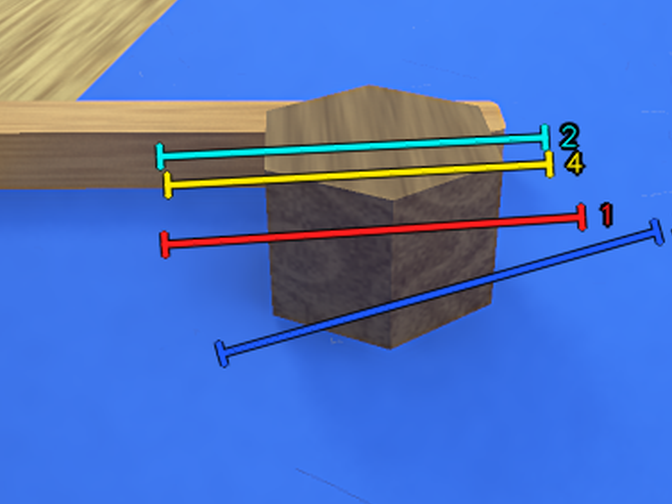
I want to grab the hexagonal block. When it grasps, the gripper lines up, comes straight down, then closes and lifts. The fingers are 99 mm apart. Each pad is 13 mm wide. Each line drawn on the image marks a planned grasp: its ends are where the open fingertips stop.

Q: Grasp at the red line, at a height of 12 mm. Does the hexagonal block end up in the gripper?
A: Yes.
